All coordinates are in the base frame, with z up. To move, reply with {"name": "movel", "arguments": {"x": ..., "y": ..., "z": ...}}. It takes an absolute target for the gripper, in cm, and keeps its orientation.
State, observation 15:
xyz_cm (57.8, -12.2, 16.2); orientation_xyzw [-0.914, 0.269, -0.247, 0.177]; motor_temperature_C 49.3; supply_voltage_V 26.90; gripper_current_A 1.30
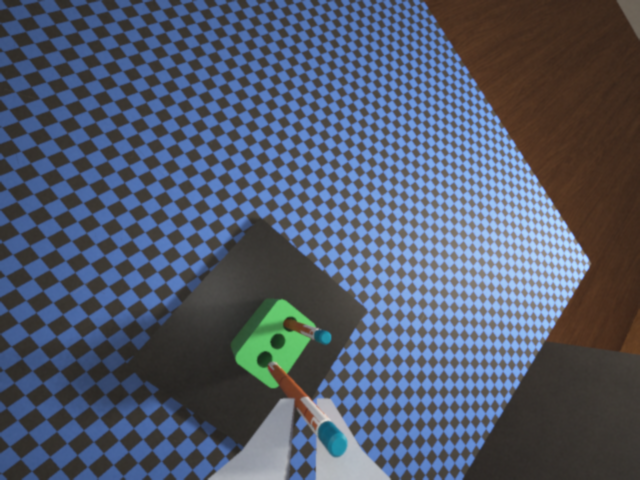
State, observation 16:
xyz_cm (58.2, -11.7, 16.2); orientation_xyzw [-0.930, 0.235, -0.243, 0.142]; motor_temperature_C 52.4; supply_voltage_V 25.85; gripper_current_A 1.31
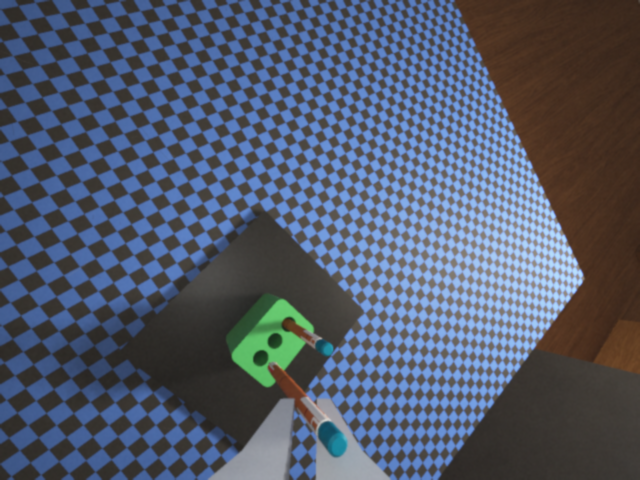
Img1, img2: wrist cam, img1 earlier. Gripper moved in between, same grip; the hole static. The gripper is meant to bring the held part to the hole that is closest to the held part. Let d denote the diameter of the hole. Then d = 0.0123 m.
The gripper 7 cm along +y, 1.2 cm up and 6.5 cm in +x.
{"name": "movel", "arguments": {"x": 64.7, "y": -4.7, "z": 17.4}}
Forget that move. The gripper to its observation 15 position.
{"name": "movel", "arguments": {"x": 57.8, "y": -12.2, "z": 16.2}}
